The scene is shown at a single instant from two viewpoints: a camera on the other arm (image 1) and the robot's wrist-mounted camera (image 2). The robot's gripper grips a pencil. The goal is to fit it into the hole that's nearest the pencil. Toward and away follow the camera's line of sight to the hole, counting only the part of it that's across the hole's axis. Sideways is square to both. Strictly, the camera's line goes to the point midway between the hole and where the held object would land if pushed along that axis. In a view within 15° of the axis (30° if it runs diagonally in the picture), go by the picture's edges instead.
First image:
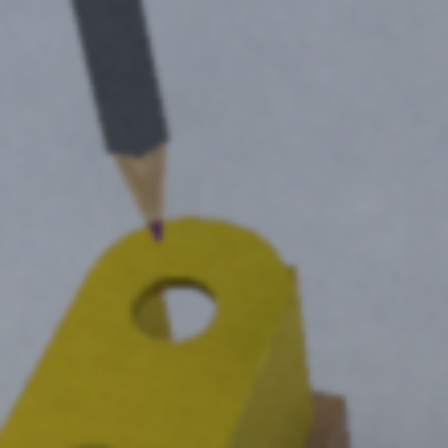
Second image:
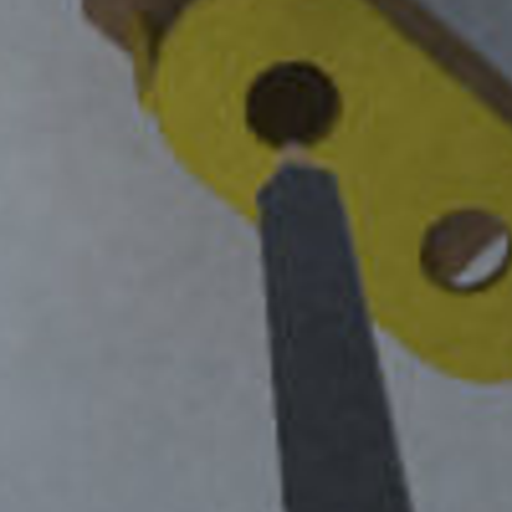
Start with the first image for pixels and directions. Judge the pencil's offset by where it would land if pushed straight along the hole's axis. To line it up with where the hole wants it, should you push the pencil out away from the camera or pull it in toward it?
Pull in
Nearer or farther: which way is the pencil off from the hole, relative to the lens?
Farther
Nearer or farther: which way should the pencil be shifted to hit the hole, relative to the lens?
Nearer
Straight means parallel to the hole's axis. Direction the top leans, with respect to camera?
Away from the camera.
